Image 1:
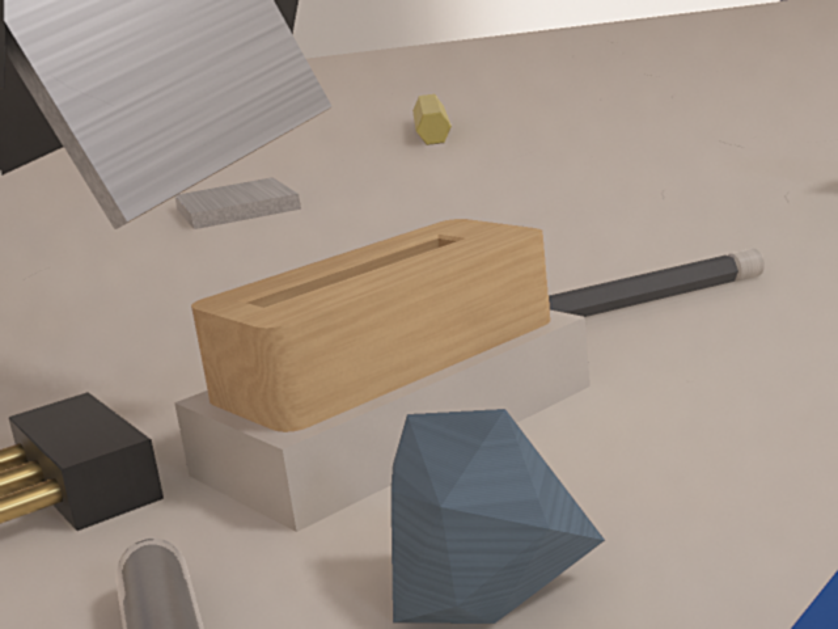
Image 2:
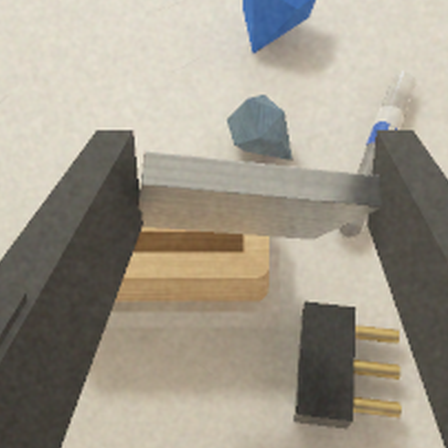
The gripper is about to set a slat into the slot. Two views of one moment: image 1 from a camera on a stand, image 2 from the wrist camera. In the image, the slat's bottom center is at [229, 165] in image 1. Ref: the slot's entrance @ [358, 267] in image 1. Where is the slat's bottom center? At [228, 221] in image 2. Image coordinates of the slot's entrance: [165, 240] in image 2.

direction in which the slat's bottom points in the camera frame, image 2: [-0.23, 0.25, 0.94]
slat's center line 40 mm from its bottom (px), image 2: [262, 186]

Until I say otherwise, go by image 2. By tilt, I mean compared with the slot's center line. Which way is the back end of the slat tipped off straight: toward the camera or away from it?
The back end is tipped toward the camera.

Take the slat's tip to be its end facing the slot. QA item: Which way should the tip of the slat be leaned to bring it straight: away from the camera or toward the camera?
The tip should be leaned 21° toward the camera.
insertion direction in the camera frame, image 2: [0.00, 0.55, 0.84]

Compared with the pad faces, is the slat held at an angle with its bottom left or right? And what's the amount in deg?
left, 13°
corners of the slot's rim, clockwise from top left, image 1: [242, 300], [437, 235], [461, 238], [264, 306]
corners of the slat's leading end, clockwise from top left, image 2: [138, 201], [313, 216], [313, 240], [135, 226]
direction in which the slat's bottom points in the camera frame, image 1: [0.48, 0.85, 0.20]

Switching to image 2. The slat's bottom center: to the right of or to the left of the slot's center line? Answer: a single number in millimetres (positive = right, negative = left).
19.3
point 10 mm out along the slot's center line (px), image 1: [351, 219]
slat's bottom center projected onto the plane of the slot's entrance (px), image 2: [231, 260]

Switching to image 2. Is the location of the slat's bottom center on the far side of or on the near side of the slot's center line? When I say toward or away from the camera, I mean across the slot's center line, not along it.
near side
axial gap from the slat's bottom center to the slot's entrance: 25.0 mm
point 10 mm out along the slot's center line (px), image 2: [161, 226]
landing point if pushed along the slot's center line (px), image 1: [251, 292]

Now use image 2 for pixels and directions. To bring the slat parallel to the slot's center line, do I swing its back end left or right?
left
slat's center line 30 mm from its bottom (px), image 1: [144, 20]

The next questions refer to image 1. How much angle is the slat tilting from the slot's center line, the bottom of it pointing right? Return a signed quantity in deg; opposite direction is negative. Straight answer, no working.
21

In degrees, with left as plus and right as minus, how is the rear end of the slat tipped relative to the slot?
+21°

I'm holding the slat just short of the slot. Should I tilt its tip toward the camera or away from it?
Away from the camera.

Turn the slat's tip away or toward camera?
away
